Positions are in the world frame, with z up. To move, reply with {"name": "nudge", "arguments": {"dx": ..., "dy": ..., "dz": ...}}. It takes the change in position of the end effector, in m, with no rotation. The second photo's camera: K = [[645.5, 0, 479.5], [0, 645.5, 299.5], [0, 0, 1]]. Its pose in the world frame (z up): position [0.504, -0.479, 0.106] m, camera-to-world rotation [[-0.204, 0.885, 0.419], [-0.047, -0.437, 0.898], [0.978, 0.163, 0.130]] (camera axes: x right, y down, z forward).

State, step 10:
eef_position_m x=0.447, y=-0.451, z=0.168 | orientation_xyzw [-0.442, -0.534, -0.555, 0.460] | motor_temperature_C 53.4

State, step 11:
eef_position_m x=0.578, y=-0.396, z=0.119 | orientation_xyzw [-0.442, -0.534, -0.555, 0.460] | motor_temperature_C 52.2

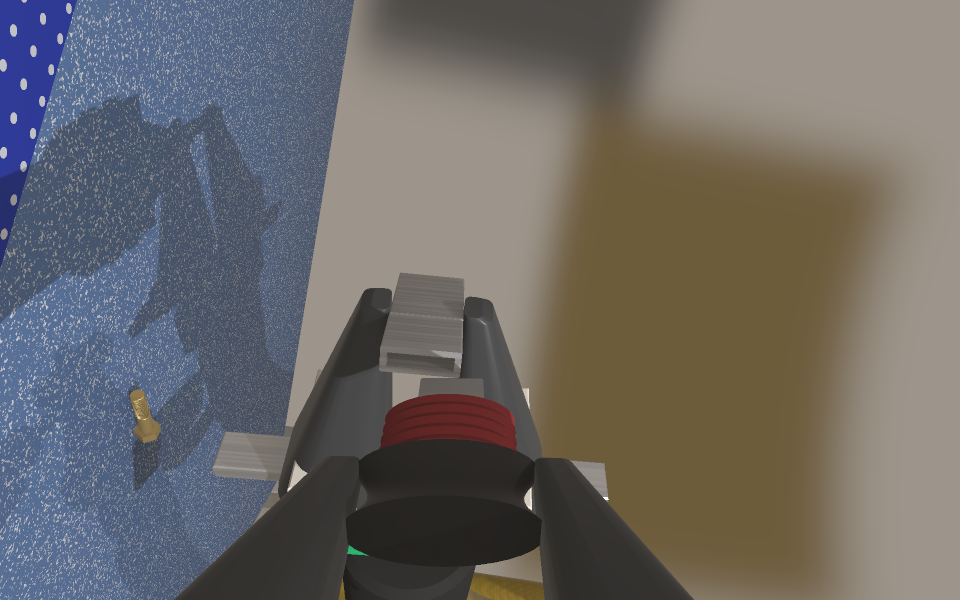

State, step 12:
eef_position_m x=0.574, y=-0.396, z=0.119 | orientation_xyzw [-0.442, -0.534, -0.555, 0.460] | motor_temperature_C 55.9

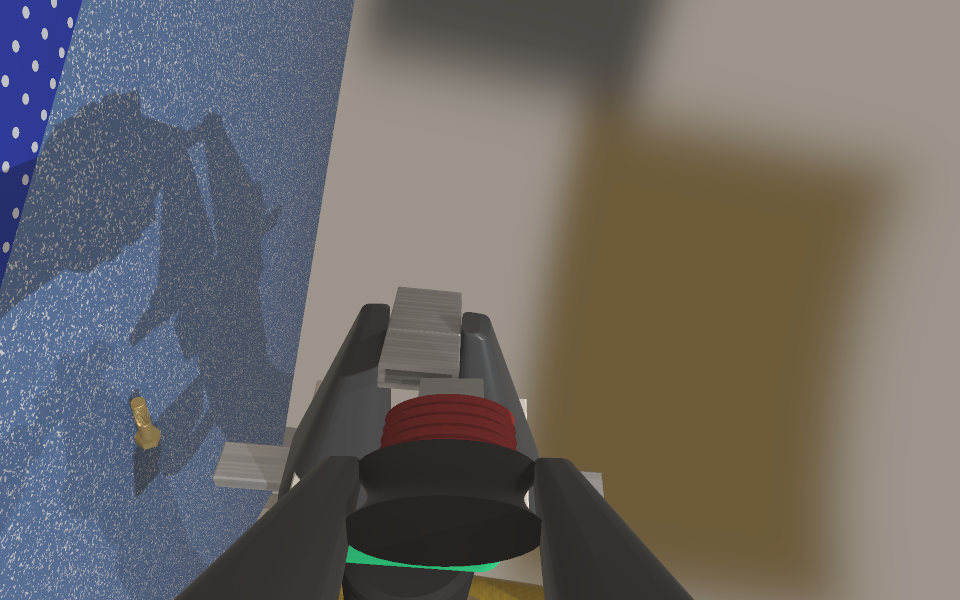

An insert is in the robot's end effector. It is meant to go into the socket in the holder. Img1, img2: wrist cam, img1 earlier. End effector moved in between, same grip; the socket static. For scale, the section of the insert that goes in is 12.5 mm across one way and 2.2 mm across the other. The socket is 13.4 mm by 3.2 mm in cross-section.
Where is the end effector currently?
x=0.574, y=-0.396, z=0.119
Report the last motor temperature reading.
55.9 C
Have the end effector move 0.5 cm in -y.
{"name": "nudge", "arguments": {"dx": 0.000, "dy": -0.005, "dz": 0.000}}
